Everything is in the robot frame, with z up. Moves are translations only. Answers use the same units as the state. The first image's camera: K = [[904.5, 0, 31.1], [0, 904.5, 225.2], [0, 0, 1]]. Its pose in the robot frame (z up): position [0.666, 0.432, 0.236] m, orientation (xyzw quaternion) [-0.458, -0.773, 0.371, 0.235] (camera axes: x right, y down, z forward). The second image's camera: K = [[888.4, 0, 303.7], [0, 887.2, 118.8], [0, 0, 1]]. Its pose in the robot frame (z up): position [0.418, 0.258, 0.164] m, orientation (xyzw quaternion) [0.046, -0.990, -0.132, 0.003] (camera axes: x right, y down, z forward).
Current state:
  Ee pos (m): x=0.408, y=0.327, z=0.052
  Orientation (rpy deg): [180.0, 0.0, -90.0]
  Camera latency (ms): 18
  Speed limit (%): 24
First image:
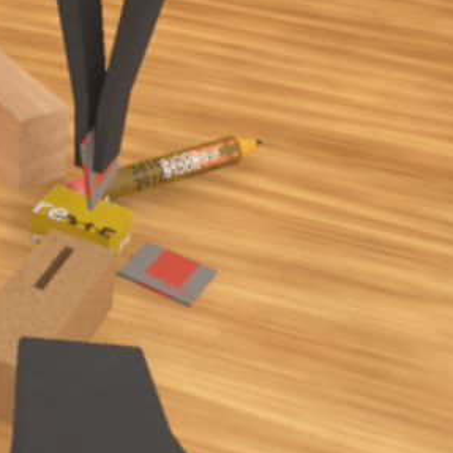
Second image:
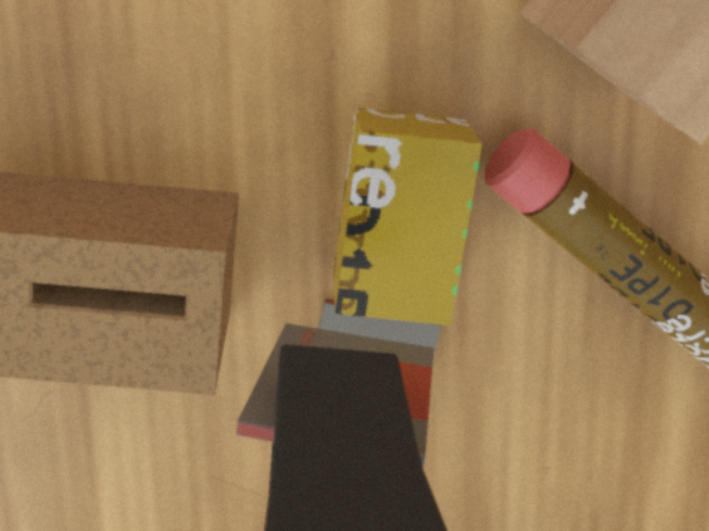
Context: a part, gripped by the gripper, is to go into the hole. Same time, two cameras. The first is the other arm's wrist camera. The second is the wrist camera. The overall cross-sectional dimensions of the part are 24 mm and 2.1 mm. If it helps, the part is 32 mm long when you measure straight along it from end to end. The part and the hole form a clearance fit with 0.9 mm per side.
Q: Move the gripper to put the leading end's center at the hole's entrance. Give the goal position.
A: x=0.450, y=0.327, z=0.045

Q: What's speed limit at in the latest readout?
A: 24%

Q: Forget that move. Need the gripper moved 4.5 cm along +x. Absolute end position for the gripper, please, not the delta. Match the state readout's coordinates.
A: x=0.453, y=0.327, z=0.052
